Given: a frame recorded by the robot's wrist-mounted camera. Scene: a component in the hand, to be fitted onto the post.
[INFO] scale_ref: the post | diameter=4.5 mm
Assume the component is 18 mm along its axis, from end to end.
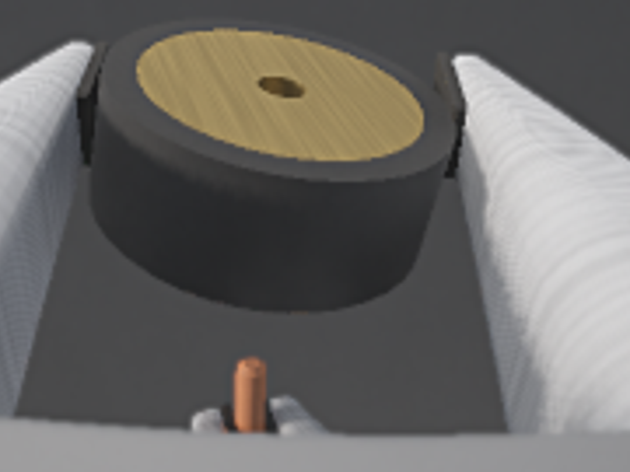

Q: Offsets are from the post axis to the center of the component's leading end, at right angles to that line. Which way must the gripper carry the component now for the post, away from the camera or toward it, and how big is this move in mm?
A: Away from the camera, 6 mm.
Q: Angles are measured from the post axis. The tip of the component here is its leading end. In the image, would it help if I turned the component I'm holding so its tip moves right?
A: Yes
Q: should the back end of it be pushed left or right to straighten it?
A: left
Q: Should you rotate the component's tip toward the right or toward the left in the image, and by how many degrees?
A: Toward the right, 9°
